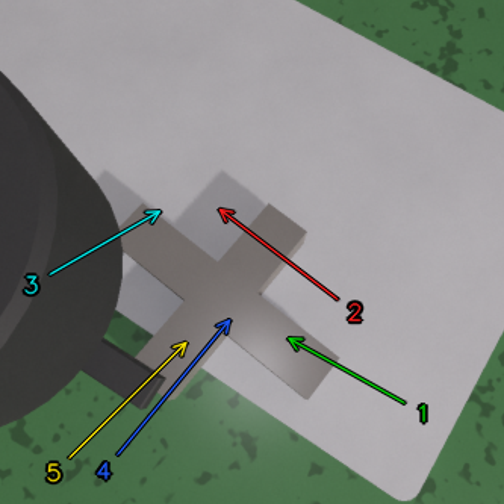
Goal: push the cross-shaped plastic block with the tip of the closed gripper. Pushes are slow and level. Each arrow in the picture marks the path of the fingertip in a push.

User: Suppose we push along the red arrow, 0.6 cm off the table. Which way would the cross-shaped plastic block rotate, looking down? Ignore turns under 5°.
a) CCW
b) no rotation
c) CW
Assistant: a
